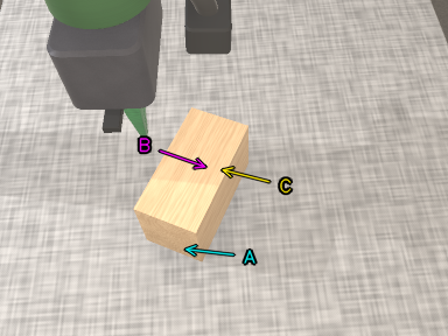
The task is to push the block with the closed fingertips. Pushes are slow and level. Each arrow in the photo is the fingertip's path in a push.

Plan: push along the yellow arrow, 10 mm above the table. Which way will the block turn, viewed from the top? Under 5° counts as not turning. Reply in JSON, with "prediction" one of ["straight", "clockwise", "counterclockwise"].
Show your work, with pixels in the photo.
The push goes from (269, 181) to (223, 170).
In the photo, it goes mostly left.
The center of mass is at (196, 183). Projected to the push's height, it's at (198, 194).
The push's line passes above the center of mass.
Pushing left, above the center of mass, turns it counterclockwise.
Answer: {"prediction": "counterclockwise"}
